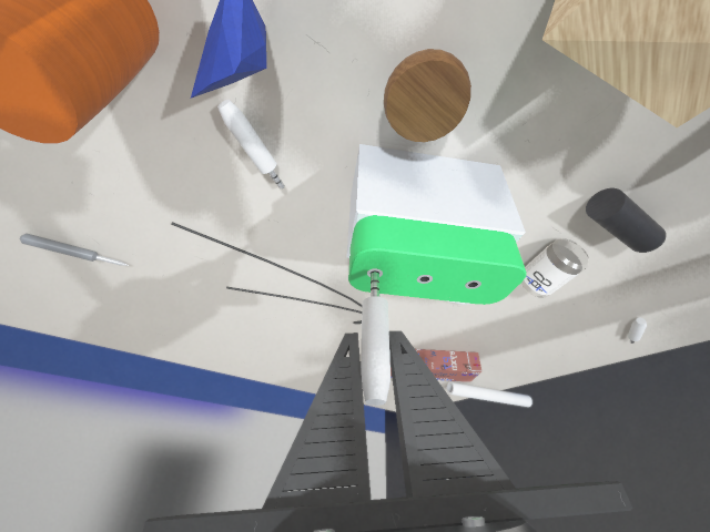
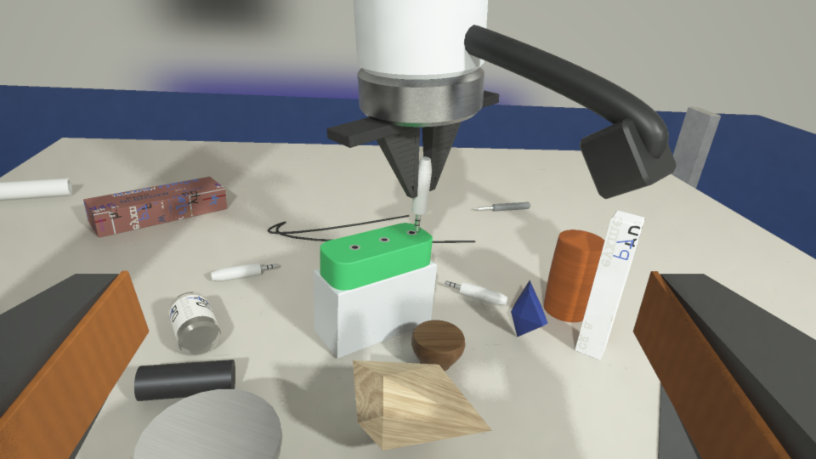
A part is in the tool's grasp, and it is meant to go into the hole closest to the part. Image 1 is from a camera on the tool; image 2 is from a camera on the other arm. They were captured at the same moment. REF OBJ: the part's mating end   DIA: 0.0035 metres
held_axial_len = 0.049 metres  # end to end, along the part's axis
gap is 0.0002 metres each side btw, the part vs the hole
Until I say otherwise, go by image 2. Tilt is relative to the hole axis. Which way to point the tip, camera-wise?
Toward the camera.

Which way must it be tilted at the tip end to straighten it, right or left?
right

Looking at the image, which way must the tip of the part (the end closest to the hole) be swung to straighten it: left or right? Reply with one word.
right

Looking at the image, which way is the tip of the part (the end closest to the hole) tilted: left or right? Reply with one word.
left

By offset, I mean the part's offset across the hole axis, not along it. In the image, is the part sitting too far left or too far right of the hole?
Right

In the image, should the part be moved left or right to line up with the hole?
Left

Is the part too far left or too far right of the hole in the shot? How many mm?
Right, 2.9 mm

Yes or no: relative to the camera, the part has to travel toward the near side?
No

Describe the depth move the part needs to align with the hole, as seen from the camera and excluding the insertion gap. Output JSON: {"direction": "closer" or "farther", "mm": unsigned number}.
{"direction": "farther", "mm": 2.5}

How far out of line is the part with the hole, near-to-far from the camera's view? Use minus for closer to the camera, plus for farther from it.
-2.5 mm
